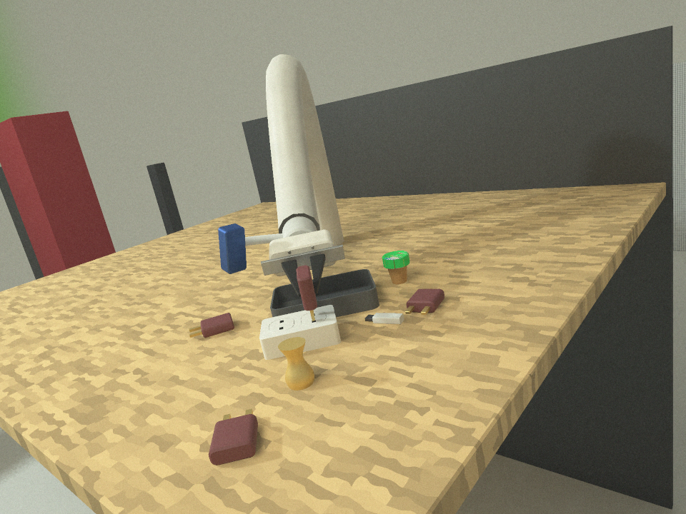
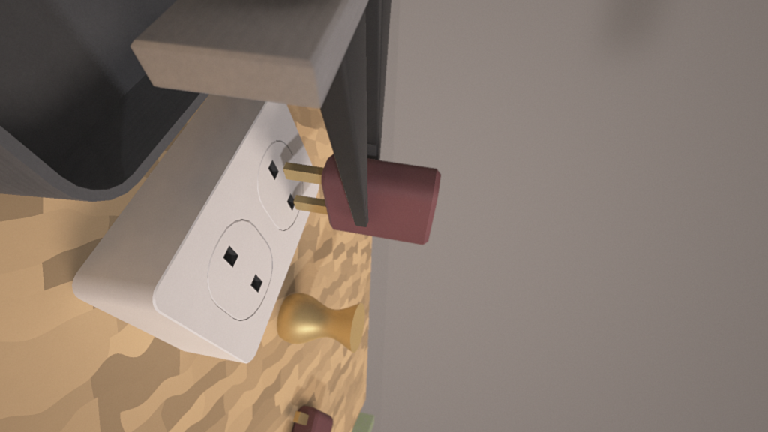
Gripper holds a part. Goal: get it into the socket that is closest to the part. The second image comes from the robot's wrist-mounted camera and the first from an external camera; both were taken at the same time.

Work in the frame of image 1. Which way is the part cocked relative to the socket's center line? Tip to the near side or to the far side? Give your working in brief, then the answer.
If it were straight, the part would be seen about 68° from end-on
It's seen about 59° from end-on
Its back end leans 68 - 59 = 9° to the near side, so its tip points to the far side
So: far side
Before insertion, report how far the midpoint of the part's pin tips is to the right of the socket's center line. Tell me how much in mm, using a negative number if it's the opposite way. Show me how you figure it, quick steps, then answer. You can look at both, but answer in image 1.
Tip at (312, 315), socket at (313, 317)
Gap along the axis ≈ 3.6 mm
Pushed straight in, it lands at (313, 317)
Its miss has a component of 0.2 px right
Scale that way ≈ 0.78 px/mm
Offset = 0.2 / 0.78 = 0.3 mm
So: 0.3
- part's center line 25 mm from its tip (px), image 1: (309, 298)
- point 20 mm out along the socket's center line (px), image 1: (310, 303)
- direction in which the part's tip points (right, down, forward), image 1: [0.17, 0.89, 0.42]
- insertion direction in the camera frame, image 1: [0.19, 0.94, 0.28]
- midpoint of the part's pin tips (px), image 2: (290, 187)
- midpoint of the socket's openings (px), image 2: (283, 187)
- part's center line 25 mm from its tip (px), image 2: (345, 195)
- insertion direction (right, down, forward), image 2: [-0.97, -0.08, 0.24]
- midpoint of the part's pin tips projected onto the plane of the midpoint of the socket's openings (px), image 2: (283, 186)
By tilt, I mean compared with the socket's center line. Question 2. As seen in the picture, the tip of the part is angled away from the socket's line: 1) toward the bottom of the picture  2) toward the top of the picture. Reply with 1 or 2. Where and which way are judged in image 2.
2
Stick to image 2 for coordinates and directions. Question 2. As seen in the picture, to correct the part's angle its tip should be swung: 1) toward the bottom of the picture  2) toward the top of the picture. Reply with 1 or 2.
1
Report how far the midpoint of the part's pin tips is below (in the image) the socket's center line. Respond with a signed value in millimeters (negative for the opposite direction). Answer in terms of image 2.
-0.2
